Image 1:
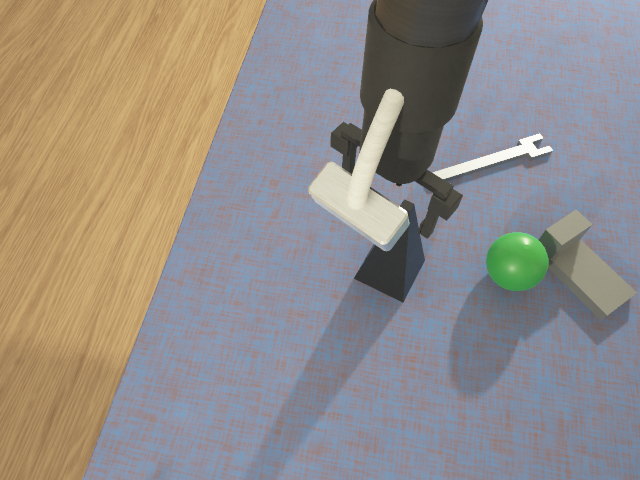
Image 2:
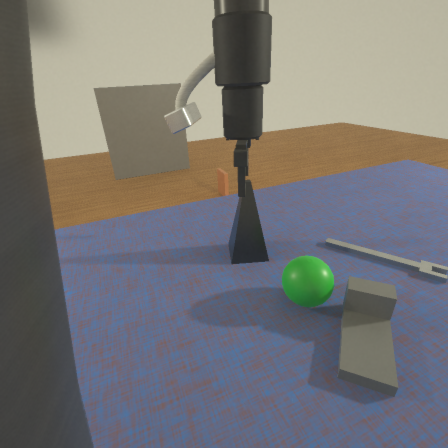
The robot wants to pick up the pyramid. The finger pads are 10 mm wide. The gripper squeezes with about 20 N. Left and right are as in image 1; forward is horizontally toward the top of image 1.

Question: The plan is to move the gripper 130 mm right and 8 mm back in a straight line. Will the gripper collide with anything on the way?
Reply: No
